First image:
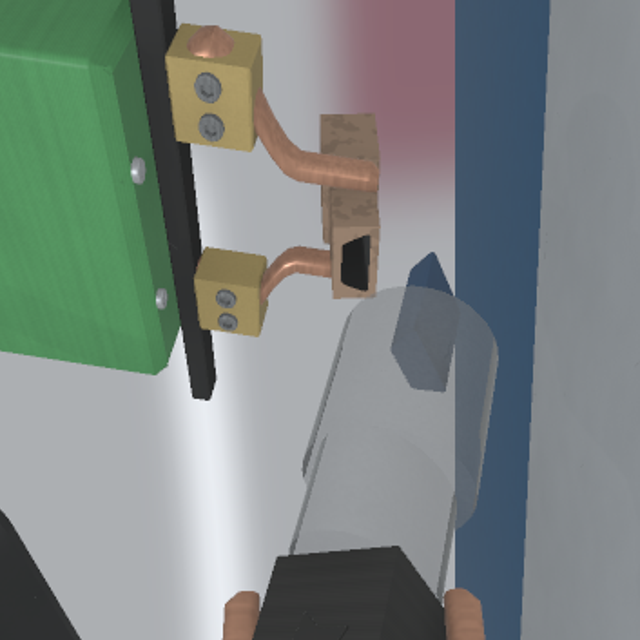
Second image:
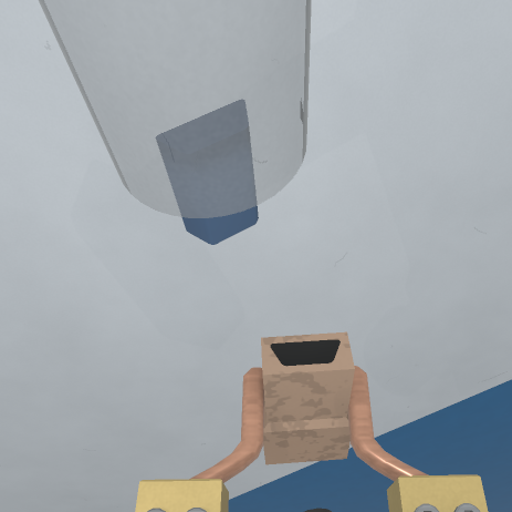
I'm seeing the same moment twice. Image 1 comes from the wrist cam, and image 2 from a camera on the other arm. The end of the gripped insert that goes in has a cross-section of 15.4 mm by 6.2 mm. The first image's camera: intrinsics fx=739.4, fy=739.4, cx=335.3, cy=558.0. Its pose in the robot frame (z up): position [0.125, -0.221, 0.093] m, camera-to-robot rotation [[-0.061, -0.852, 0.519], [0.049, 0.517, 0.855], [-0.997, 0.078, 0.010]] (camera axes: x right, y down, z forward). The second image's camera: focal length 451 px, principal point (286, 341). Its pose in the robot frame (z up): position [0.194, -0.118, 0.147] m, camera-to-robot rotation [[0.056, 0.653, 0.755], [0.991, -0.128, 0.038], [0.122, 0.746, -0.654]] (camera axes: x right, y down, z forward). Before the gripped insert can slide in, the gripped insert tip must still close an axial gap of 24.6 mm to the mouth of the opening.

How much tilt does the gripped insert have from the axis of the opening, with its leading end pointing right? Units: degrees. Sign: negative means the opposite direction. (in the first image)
14.5
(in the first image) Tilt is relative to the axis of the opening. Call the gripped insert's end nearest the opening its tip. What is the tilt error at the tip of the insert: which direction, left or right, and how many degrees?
Right, 14.5°
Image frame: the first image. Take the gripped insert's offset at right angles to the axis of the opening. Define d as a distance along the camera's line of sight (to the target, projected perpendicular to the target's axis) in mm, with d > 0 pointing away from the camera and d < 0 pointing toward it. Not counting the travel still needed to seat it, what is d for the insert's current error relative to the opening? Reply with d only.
-12.0
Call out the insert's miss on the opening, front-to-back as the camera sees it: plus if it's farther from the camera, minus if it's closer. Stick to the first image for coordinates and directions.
-12.0 mm
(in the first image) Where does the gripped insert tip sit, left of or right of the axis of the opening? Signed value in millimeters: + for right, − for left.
15.9
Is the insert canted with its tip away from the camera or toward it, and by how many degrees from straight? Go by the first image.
Tip away from the camera, 3.4°
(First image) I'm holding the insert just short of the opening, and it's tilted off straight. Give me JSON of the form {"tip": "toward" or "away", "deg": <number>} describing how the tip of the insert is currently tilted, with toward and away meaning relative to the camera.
{"tip": "away", "deg": 3.4}
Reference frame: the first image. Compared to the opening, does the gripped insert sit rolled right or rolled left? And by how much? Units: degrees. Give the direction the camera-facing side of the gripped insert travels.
Left, 28.1°
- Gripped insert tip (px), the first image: (433, 286)
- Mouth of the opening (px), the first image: (355, 264)
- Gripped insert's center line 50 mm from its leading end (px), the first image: (388, 488)
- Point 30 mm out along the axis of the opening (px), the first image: (363, 361)
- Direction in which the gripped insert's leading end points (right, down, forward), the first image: [0.21, -0.84, 0.49]
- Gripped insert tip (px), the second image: (228, 224)
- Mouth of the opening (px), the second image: (306, 352)
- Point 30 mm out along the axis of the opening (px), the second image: (309, 240)
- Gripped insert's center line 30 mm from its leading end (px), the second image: (198, 77)
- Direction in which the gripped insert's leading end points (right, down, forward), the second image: [0.01, 0.42, 0.91]
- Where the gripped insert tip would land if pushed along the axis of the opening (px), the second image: (240, 311)
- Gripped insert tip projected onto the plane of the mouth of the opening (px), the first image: (421, 206)
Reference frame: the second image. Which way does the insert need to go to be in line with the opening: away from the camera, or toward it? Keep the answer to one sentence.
It needs to go toward the camera.
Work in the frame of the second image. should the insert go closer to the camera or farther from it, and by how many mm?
closer to the camera, 13.7 mm
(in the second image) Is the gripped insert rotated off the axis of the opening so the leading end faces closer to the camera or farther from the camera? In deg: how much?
Farther, 14.9°
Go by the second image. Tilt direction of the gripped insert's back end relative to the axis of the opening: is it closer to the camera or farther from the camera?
Closer
